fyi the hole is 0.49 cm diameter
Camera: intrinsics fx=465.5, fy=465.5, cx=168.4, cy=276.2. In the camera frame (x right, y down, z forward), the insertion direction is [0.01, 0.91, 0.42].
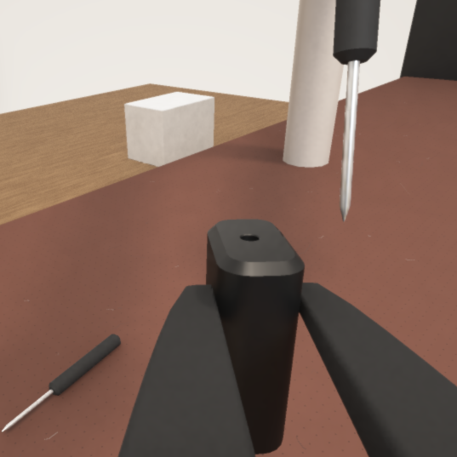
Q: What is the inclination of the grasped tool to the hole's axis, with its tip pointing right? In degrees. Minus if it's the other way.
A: 4
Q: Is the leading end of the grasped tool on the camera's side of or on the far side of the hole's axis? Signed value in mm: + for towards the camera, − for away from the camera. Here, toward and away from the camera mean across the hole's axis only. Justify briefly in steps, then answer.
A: Tip at (343, 221), hole at (249, 237)
Gap along the axis ≈ 2.3 mm
Pushed straight in, it lands at (342, 229)
Its miss has a component of 15.4 px away from the camera
Scale that way ≈ 1.24 px/mm
Offset = 15.4 / 1.24 = 12.4 mm
Answer: -12.4
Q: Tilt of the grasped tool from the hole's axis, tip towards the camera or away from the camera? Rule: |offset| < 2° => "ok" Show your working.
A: If it were straight, the grasped tool would be seen about 73° from end-on
It's seen about 84° from end-on
Its rear end leans 84 - 73 = 11° away from the camera, so its tip points towards the camera
Answer: Towards
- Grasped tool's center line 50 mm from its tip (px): (356, 17)
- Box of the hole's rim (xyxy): [240, 234, 259, 240]
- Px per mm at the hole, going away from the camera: 1.4
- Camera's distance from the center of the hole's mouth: 12.4 cm
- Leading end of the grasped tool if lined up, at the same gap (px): (250, 228)
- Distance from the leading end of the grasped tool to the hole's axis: 26.5 mm
